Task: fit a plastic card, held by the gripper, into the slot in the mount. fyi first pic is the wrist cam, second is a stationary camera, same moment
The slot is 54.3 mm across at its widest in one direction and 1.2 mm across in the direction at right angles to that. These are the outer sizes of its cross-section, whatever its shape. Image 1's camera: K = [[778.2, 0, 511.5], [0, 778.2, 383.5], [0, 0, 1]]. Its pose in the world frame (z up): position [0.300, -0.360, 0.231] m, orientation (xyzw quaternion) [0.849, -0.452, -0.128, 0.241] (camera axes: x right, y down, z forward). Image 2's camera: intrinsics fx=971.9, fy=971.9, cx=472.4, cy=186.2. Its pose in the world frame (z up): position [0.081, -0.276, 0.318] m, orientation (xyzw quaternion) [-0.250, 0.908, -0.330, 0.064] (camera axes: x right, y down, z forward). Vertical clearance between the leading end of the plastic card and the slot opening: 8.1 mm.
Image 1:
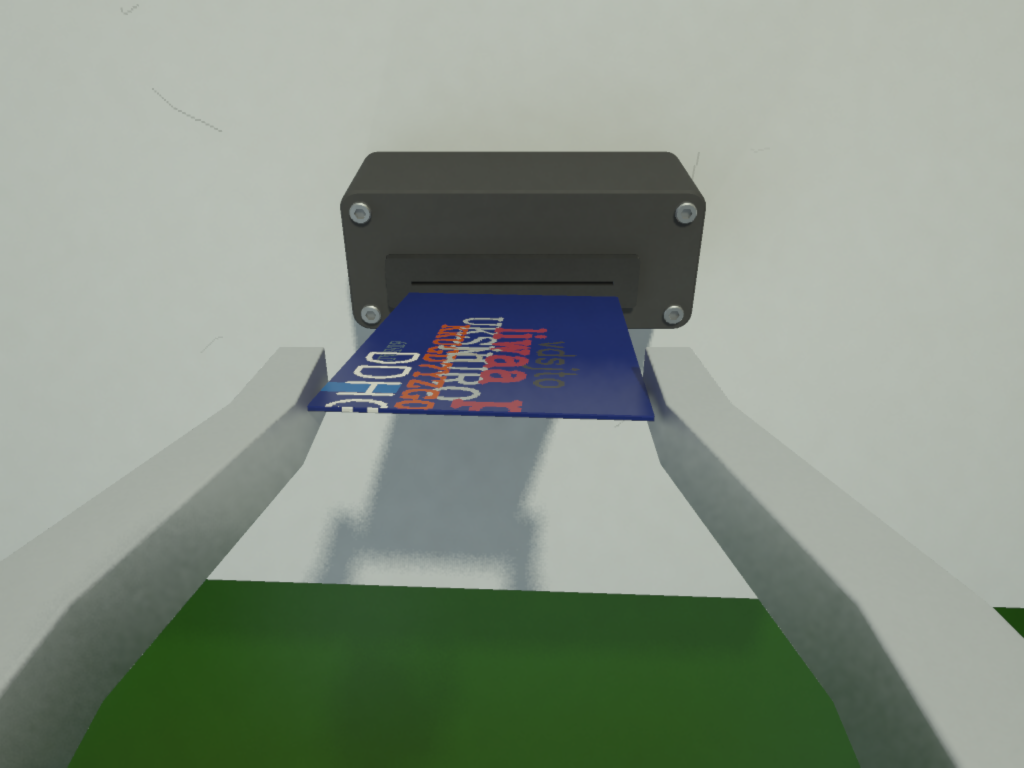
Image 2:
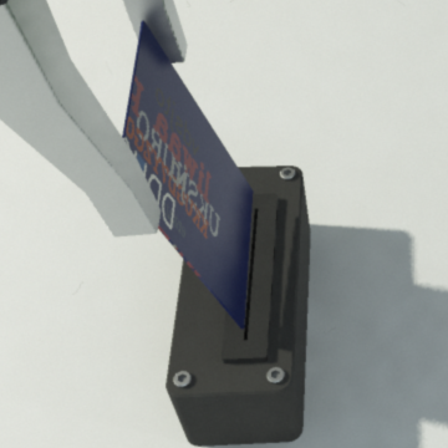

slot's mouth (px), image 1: (512, 283)
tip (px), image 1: (512, 296)
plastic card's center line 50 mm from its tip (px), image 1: (497, 349)
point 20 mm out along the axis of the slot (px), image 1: (512, 317)
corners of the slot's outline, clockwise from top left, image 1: (415, 281), (610, 281), (609, 285), (415, 285)
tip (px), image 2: (247, 257)
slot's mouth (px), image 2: (251, 270)
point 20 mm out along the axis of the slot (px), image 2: (243, 236)
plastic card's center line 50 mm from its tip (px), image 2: (186, 171)
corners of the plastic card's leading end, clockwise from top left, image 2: (250, 194), (253, 194), (244, 325), (241, 325)
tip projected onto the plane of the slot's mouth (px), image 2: (250, 270)
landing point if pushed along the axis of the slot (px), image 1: (512, 283)
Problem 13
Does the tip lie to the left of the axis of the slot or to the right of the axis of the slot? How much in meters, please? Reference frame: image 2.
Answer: 0.000 m
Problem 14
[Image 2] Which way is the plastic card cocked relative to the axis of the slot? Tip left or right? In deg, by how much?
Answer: right, 14 deg
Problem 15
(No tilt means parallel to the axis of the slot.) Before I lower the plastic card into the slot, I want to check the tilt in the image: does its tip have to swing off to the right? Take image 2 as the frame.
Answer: No
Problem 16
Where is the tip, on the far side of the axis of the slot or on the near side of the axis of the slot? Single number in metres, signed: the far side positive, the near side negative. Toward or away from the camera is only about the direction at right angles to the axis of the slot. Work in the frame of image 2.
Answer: 0.000
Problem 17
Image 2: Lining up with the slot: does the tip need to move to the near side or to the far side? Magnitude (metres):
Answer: 0.000 m
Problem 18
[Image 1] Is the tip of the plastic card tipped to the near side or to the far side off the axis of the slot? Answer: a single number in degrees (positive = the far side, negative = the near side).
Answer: 13
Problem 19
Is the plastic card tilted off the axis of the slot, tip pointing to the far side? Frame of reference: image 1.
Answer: yes
